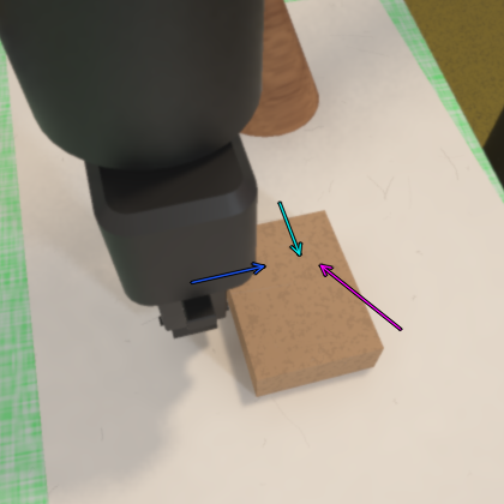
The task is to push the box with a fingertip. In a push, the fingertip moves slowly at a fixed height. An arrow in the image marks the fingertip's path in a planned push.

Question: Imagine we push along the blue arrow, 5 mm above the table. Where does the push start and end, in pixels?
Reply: From [191, 282] to [263, 266]

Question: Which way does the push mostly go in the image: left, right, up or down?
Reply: right

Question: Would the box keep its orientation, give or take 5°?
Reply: No
